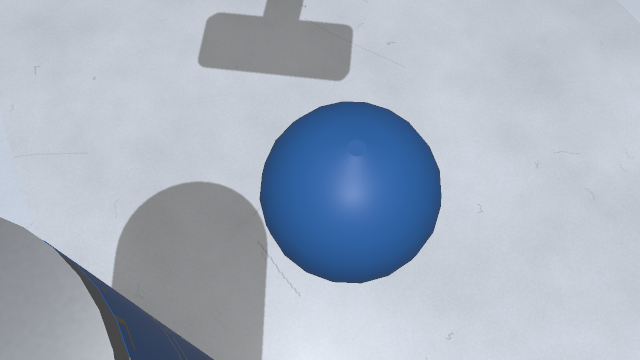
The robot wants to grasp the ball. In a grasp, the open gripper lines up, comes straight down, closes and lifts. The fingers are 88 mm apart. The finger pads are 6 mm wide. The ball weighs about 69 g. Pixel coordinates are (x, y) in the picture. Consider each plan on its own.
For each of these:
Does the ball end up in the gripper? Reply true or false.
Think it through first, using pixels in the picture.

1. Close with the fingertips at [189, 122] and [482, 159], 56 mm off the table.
Way in: clear.
The fingers overlap it by 5 mm from their tips.
They meet a corner or a slope.
That's too steep for friction to hold.
Answer: false

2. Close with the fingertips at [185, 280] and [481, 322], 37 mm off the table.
Way in: clear.
Between the pads: nothing. They close 7 mm to the side of it.
Answer: false

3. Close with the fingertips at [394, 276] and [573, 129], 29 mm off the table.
Way in: a finger hits the ball at [393, 259].
Answer: false
